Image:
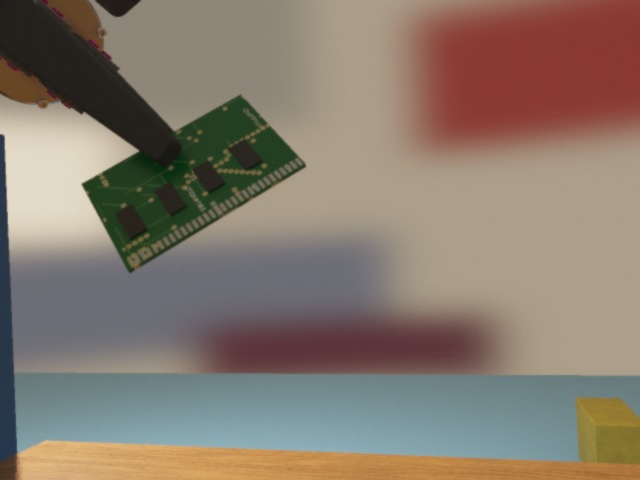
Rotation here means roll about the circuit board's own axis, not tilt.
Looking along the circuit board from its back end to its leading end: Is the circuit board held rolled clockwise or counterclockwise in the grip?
Counterclockwise
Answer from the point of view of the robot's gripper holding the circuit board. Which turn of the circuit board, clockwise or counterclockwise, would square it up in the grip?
Clockwise
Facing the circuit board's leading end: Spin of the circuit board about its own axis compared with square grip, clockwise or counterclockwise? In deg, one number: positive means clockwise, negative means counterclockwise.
19
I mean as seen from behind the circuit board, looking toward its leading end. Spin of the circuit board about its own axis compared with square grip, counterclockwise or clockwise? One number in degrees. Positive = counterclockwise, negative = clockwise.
19
